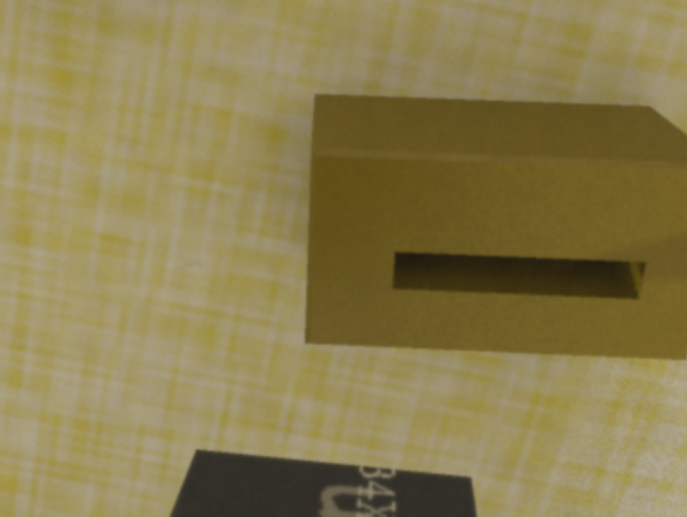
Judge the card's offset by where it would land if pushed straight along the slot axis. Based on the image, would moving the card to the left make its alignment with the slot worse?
Yes

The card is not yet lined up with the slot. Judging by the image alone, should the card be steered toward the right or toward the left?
Toward the right

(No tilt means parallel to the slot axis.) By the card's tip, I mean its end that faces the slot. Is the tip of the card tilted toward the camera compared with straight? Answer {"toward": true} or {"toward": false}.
{"toward": false}

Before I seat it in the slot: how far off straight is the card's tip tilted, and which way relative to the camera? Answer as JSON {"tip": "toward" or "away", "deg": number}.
{"tip": "away", "deg": 7.1}

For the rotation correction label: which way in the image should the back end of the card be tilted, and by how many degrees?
Right, 3.1°

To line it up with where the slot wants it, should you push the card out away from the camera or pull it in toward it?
Pull in
